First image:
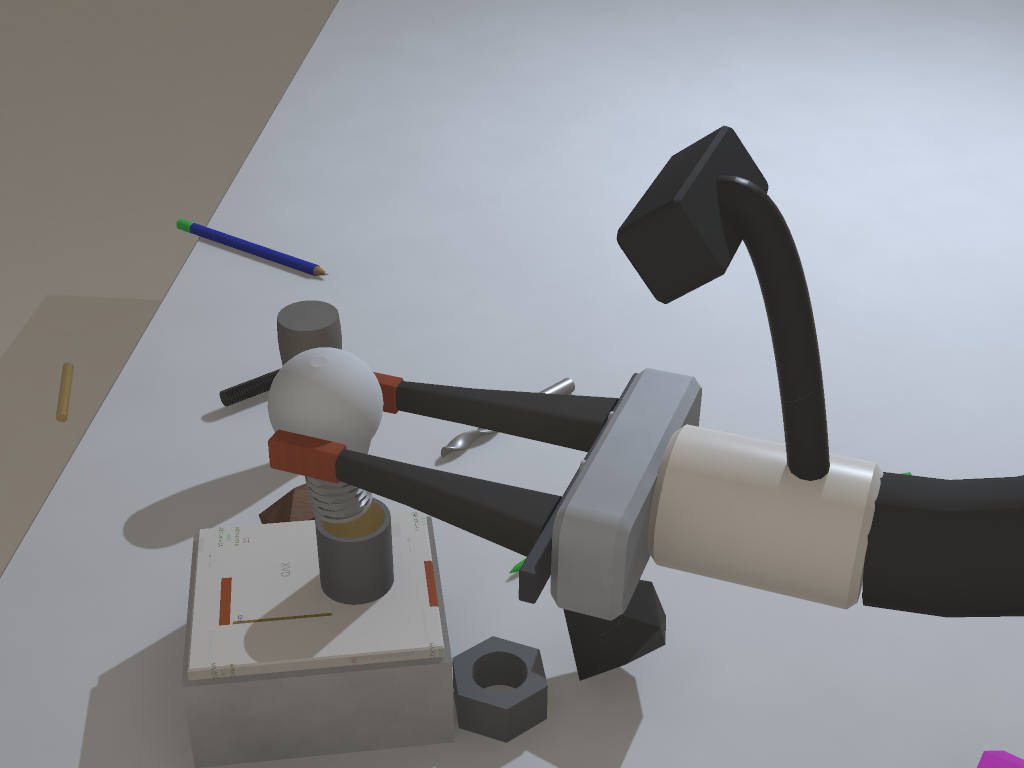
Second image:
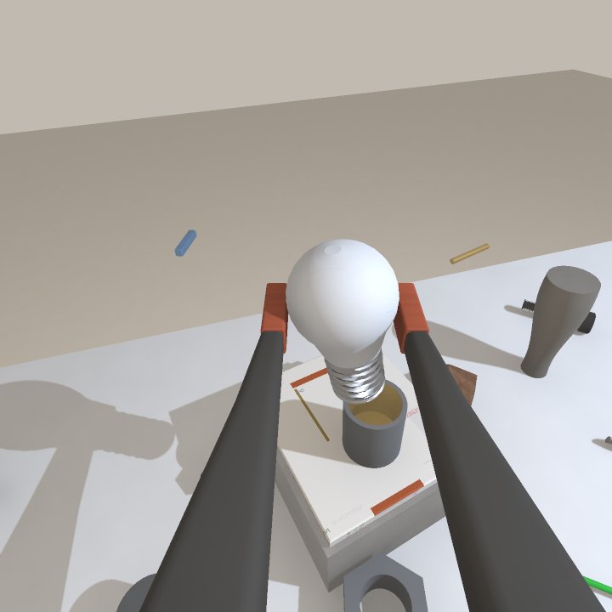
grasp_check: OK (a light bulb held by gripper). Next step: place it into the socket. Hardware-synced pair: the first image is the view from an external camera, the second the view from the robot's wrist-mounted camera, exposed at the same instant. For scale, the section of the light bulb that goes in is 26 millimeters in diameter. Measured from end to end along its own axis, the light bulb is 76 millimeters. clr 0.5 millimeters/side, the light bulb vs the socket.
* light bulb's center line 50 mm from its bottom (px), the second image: (343, 303)
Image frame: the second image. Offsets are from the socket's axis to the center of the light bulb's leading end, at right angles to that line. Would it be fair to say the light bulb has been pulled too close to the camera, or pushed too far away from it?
pulled
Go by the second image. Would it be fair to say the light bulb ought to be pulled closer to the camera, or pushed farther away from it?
pushed
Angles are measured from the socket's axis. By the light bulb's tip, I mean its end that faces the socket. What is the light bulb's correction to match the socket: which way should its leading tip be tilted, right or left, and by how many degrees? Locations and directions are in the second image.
Left, 9 degrees
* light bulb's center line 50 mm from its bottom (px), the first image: (327, 412)
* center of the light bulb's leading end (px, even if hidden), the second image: (358, 382)
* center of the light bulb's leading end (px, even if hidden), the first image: (341, 501)
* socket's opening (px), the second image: (374, 401)
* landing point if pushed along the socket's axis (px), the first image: (343, 530)
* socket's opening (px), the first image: (352, 518)
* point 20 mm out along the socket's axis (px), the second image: (377, 374)
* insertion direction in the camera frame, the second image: [0.04, 0.78, 0.63]
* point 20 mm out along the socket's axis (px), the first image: (350, 479)
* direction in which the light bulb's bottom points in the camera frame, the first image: [0.03, 0.74, 0.67]
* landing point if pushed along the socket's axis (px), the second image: (357, 402)
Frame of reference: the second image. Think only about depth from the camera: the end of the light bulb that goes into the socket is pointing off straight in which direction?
Away from the camera
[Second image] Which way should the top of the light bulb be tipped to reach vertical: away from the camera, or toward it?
away
